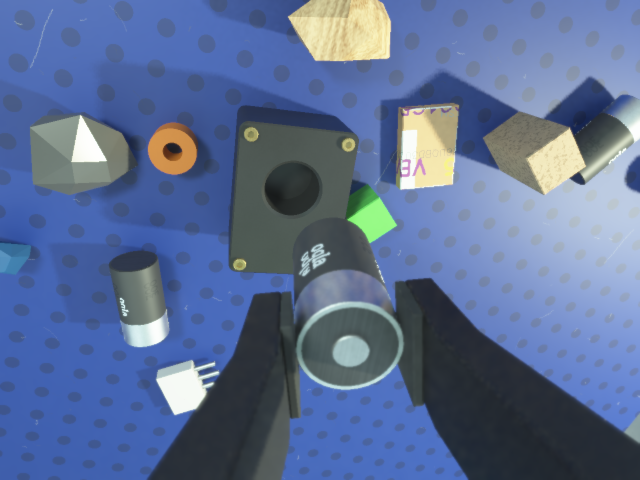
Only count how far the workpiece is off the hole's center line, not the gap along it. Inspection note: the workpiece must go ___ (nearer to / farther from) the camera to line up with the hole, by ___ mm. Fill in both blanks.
Farther from, 3.9 mm

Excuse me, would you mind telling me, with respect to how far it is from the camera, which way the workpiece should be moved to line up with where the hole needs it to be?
Farther from the camera

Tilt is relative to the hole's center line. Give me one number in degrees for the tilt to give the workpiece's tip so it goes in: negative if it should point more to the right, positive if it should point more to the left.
+6°

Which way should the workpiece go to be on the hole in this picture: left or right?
left
